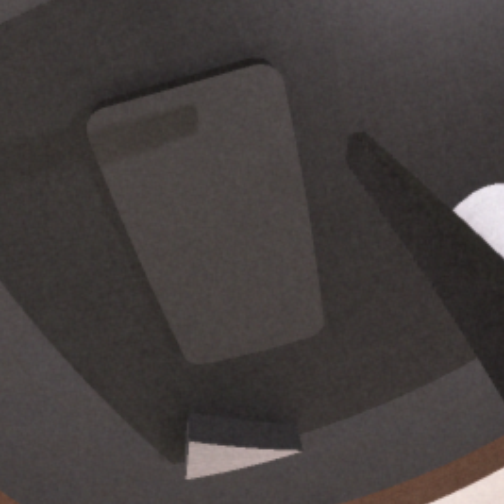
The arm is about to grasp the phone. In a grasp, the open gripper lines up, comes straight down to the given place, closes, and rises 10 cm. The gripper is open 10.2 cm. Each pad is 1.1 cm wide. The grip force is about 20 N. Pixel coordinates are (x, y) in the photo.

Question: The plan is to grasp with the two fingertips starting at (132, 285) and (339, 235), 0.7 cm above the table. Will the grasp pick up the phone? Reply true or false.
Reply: true
